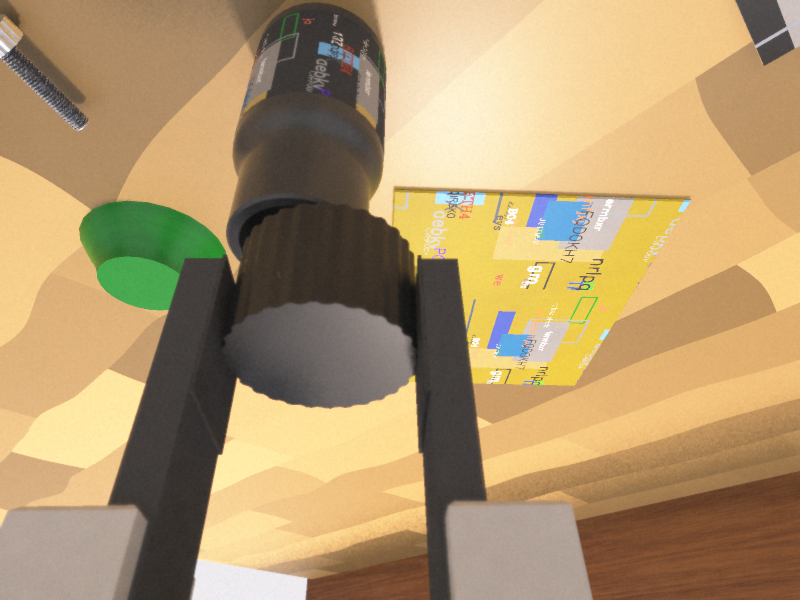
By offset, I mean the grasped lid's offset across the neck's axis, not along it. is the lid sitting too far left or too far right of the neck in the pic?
too far right
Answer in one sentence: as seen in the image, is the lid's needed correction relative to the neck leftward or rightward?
Its needed correction is leftward.
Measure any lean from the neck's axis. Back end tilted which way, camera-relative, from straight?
Toward the camera.
